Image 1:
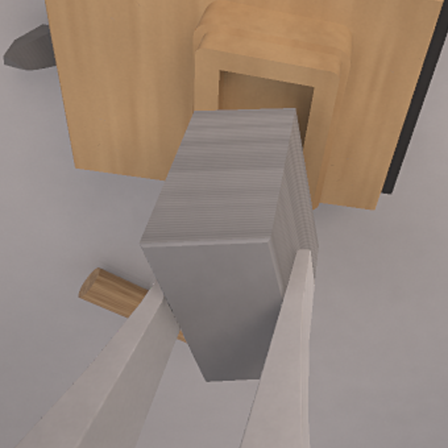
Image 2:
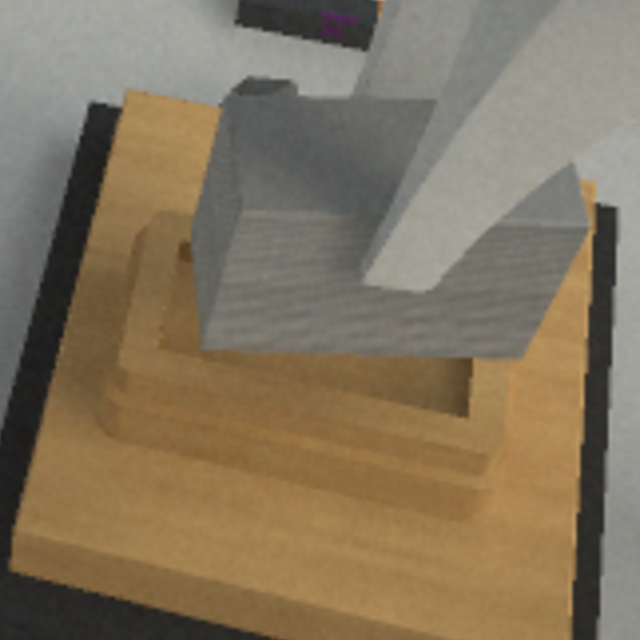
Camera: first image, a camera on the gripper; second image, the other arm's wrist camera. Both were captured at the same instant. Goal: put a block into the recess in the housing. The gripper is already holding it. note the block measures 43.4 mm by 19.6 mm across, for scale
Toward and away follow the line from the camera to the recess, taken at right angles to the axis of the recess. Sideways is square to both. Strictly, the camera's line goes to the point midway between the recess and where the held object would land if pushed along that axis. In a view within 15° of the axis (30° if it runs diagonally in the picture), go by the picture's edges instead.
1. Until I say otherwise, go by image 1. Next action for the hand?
Swing the block's back end 2° to the far side, pivoting on its leading end. Roll it 14° clockwise, as seen from its back end. Move the block 2.8 mm left and 3.0 mm to the far side. Then slide it straight in.
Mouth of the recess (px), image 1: (259, 148)
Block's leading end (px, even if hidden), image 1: (263, 184)
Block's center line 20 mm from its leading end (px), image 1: (246, 260)
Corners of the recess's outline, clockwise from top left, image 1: (219, 69), (314, 86), (291, 211), (213, 201)
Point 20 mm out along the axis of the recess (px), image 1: (241, 215)
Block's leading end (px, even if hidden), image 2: (351, 296)
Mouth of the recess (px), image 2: (318, 326)
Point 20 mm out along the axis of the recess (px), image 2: (342, 245)
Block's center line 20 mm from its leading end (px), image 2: (382, 213)
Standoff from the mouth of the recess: 13.0 mm
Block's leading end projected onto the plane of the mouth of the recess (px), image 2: (335, 347)
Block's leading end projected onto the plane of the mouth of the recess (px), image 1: (273, 143)
